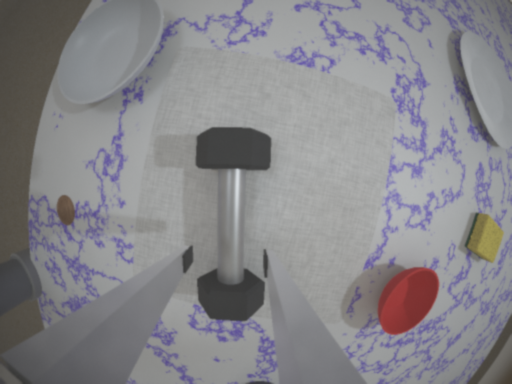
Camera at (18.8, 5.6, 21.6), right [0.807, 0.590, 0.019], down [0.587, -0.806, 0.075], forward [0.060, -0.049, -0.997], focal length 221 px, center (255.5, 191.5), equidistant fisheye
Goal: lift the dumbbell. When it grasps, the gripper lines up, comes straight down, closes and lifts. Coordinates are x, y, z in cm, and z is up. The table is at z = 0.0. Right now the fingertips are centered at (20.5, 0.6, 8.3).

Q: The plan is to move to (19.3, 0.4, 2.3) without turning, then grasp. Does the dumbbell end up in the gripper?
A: Yes

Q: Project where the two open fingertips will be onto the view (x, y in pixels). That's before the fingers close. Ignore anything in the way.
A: (197, 225) and (247, 227)

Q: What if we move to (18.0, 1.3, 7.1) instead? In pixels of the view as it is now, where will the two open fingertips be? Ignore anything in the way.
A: (174, 219) and (238, 223)

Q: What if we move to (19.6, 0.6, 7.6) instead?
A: (184, 241) and (251, 245)

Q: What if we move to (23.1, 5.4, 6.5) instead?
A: (268, 213) and (329, 214)

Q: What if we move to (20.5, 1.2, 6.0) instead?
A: (205, 236) and (266, 239)
